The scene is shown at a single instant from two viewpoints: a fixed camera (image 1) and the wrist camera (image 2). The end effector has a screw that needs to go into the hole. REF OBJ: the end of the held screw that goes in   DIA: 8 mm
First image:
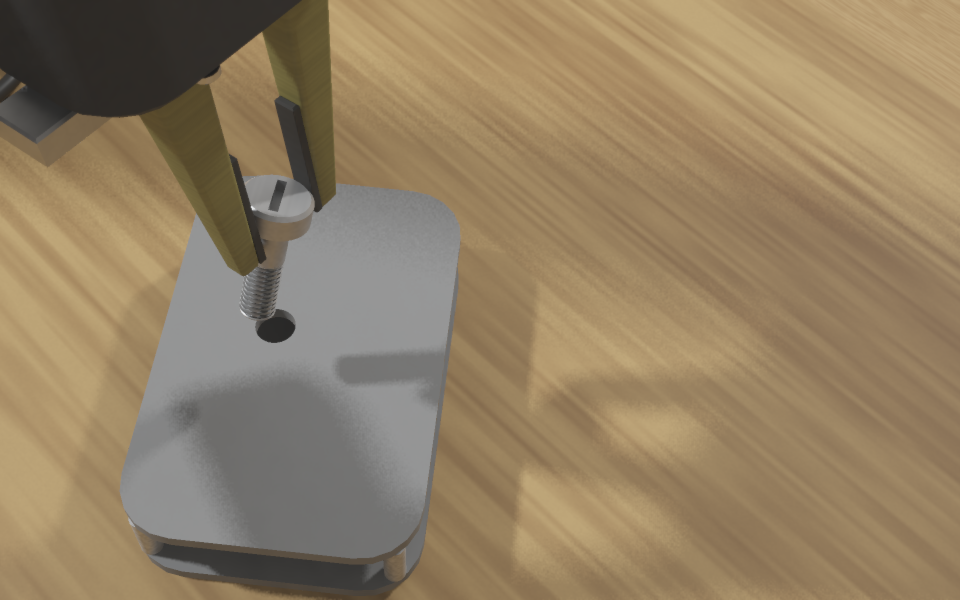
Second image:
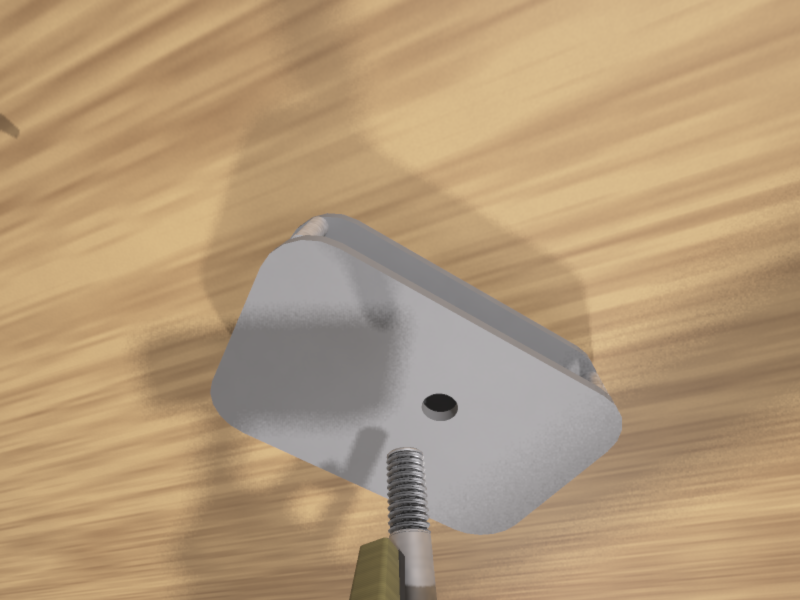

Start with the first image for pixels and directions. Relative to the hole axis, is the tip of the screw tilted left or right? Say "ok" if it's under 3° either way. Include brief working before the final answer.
Tip at x=257, y=309
30 mm back along its center line: x=276, y=201
If it were straight, that would be at x=240, y=225
The difference has a component of 39.8 px right
At about 5.08 px/mm, that's 39.8 / 5.08 = 7.8 mm
Its back end leans asin(7.8 / 30) = 15° that way, so its tip points left
Answer: Left

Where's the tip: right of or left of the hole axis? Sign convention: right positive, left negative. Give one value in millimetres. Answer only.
-3.4

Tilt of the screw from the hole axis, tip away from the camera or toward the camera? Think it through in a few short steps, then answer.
Tip at x=257, y=309
30 mm back along its center line: x=276, y=201
If it were straight, that would be at x=240, y=225
The difference has a component of 22.3 px away from the camera
At about 3.94 px/mm, that's 22.3 / 3.94 = 5.7 mm
Its back end leans asin(5.7 / 30) = 11° that way, so its tip points toward the camera
Answer: Toward

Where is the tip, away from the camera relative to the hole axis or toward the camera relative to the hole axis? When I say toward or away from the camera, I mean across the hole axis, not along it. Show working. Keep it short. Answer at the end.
The first image: tip at x=257, y=309, hole at x=275, y=325
The second image: tip at x=404, y=454, hole at x=439, y=407
Let g be the gap along the axis, d the offset away from the first image's camera, and s the offset to the right in the first image
s ≈ -3.4 mm
In the first image it looks 4.2 mm out along the axis: 0.55 g + 0.83 d + 0.01 s = 4.2
In the second image it looks -7.2 mm across the axis (right is positive): 0.98 d - 0.21 s = -7.2
Solving: g = 19.9 mm, d = -8.1 mm
Answer: Toward

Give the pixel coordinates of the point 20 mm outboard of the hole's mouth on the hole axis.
x=266, y=276

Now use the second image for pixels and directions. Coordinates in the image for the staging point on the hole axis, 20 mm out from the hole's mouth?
x=439, y=473

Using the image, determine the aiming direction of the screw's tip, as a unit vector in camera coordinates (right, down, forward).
[-0.05, -0.70, 0.71]

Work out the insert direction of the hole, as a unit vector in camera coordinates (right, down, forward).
[0.10, -0.46, 0.88]

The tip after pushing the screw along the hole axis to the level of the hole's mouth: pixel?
x=411, y=391

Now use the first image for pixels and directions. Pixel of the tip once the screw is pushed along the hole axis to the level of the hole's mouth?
x=266, y=357
